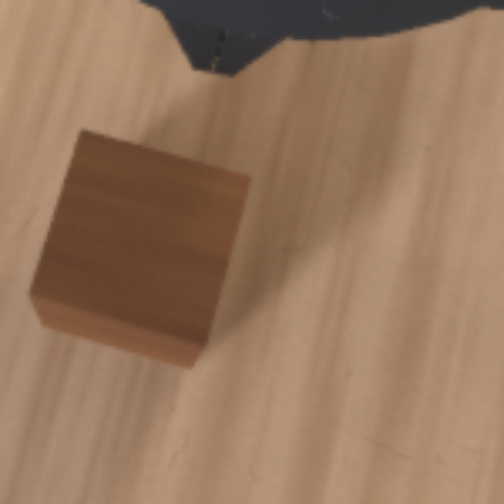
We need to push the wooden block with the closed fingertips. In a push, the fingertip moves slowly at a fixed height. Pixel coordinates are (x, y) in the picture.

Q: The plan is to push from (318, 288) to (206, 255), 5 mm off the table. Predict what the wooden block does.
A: It slides, and turns counterclockwise by about 5° (seen from above).
